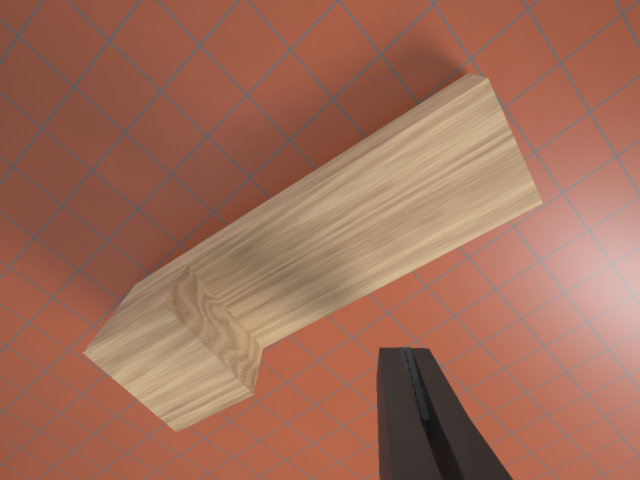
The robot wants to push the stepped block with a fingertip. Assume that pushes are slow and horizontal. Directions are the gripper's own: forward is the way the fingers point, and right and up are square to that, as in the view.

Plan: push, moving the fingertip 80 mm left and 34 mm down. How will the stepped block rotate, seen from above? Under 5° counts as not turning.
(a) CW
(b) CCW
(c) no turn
c

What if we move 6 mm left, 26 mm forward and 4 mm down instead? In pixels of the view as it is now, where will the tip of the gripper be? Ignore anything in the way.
(373, 319)
